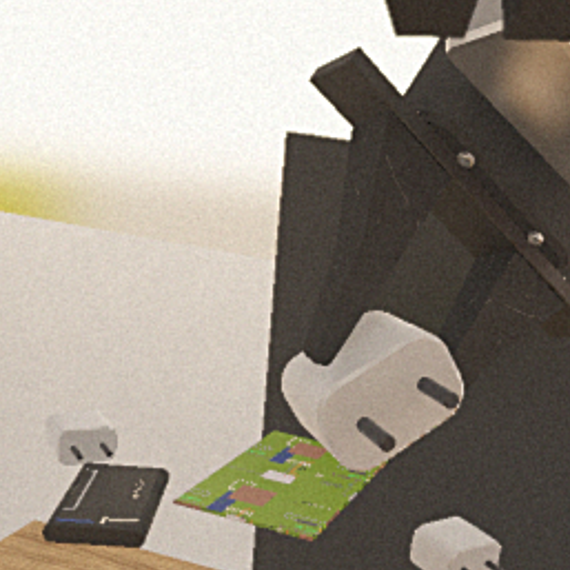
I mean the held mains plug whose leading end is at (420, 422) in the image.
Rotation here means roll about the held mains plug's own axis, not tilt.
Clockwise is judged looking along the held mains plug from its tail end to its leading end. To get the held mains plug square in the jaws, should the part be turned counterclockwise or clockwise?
clockwise
